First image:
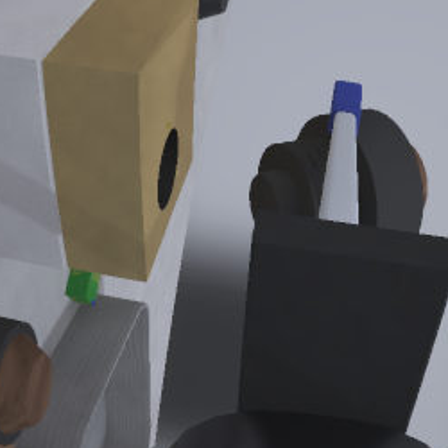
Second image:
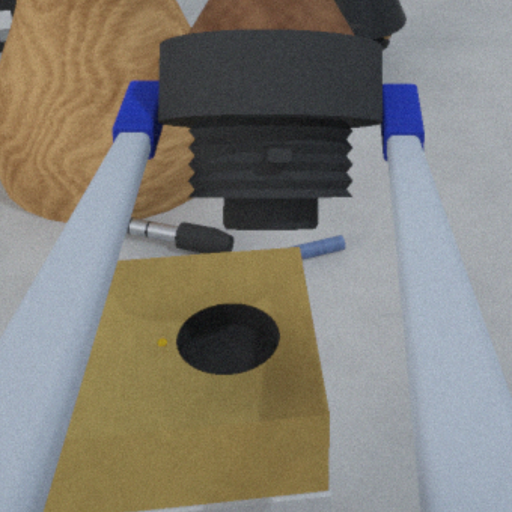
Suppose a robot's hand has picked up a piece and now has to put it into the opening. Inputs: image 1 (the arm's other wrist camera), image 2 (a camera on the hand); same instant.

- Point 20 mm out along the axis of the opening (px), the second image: (224, 261)
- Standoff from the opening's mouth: 25.7 mm
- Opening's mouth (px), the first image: (168, 169)
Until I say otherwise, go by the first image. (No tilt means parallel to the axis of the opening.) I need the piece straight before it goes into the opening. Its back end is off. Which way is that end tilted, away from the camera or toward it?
Away from the camera.
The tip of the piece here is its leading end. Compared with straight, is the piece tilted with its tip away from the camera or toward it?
It's tilted with its tip toward the camera.
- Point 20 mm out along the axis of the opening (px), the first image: (243, 180)
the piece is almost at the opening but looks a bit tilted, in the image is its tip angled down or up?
its tip is angled down.
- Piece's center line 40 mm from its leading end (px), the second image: (271, 29)
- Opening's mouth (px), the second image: (228, 337)
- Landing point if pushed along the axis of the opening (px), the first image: (170, 192)
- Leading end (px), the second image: (270, 228)
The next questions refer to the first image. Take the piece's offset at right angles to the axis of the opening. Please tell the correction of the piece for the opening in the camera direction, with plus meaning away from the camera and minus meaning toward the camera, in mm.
-7.5 mm
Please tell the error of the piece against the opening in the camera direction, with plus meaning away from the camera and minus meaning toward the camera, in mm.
+7.5 mm
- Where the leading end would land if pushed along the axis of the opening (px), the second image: (272, 327)
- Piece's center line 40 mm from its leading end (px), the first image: (385, 182)
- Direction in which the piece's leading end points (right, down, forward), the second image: [0.00, 1.00, -0.09]
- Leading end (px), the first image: (264, 207)
